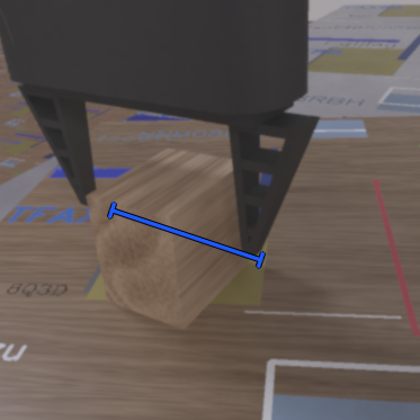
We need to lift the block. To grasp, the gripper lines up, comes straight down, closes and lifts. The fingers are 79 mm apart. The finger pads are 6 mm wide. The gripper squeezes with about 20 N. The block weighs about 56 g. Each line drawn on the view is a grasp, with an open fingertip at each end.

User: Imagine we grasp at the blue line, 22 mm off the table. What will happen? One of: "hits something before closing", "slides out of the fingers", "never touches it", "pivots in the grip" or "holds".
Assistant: holds
